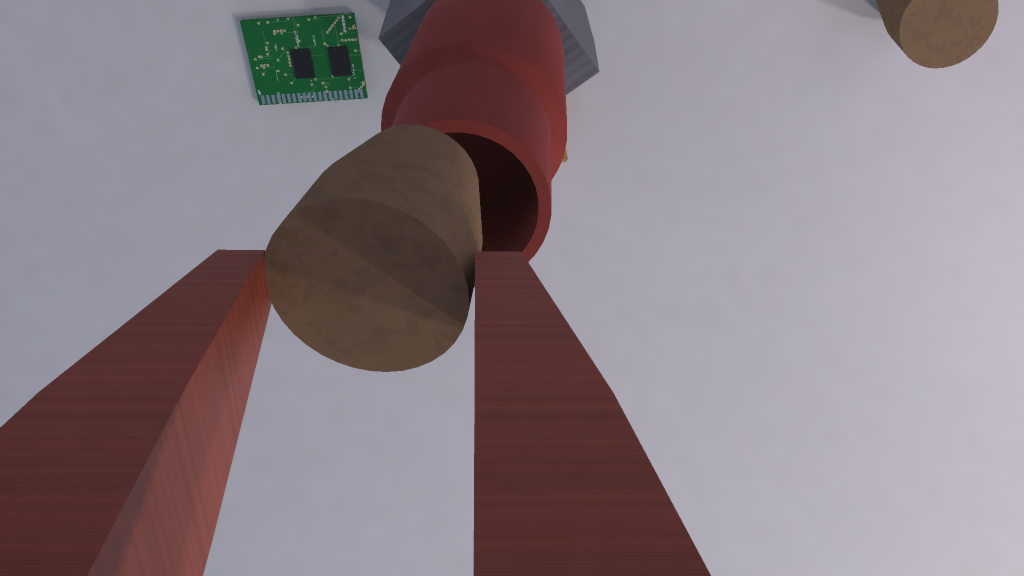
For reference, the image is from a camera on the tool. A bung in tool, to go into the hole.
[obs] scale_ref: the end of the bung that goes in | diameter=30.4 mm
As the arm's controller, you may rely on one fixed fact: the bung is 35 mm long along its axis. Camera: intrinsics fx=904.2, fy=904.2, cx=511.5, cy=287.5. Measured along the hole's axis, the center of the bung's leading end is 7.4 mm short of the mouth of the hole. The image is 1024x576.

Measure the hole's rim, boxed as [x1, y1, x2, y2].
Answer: [379, 132, 538, 277]
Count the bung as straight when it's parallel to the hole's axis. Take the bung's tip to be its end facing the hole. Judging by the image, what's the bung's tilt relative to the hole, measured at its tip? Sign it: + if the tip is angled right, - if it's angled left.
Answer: 5°
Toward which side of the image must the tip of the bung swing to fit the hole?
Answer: Left
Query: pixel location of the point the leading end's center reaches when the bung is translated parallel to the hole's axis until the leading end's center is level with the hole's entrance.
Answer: (422, 166)
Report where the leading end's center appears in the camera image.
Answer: (417, 181)
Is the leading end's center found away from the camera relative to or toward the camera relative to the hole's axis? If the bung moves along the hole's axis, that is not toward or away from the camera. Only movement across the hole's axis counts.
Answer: Toward
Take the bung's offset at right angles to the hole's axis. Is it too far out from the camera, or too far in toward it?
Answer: Too far in toward the camera, 7 mm.
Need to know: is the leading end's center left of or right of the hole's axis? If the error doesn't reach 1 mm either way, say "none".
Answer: Left
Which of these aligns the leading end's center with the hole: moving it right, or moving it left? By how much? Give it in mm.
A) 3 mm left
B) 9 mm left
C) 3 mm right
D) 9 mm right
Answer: D
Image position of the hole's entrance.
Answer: (459, 208)
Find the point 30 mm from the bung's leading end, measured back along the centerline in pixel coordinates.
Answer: (374, 270)
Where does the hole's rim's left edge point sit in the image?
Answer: (381, 187)
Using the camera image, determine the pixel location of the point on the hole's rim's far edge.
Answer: (441, 274)
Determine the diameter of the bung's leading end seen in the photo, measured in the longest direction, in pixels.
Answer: 125 px
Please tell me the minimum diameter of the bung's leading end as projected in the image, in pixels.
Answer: 106 px
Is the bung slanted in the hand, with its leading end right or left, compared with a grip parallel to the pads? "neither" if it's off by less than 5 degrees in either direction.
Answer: Right
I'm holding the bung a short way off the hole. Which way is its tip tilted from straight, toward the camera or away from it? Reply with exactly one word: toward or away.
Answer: toward
